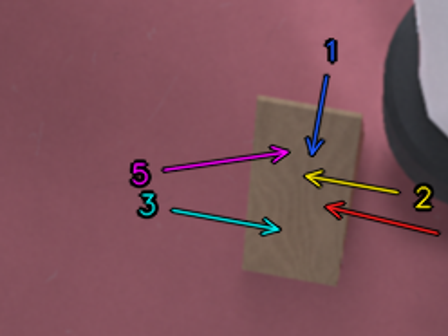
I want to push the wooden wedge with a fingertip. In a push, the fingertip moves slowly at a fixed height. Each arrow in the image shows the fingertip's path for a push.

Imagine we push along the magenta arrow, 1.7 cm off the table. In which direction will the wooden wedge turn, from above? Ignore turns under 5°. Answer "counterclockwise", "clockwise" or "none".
clockwise
